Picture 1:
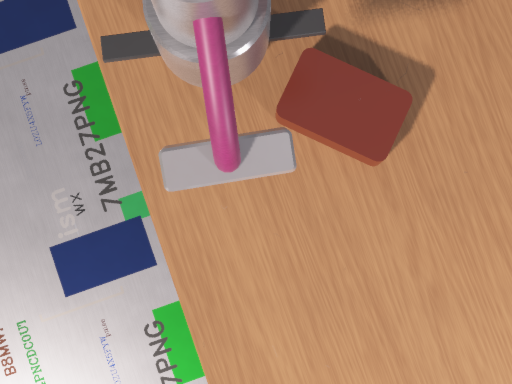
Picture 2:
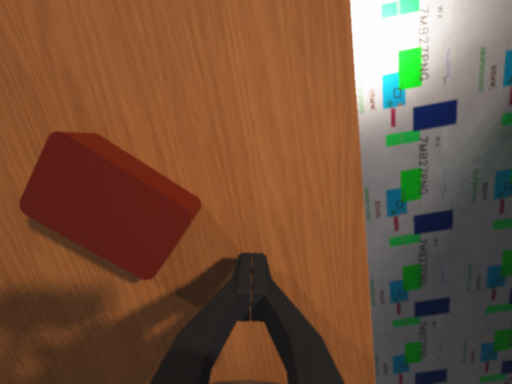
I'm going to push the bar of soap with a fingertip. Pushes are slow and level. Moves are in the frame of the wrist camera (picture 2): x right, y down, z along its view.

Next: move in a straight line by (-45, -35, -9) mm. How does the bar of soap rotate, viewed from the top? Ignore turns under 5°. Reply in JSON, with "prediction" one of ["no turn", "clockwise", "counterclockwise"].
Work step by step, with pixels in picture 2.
The push goes from (252, 264) to (177, 211).
In picture 2, it goes mostly left.
The center of mass is at (119, 205).
The push's line passes above the center of mass.
Pushing left, above the center of mass, turns it counterclockwise.
Answer: {"prediction": "counterclockwise"}

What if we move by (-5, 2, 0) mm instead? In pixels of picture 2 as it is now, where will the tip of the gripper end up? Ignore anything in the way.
(244, 267)

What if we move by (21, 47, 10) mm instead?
(282, 327)

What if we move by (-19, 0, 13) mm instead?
(225, 258)
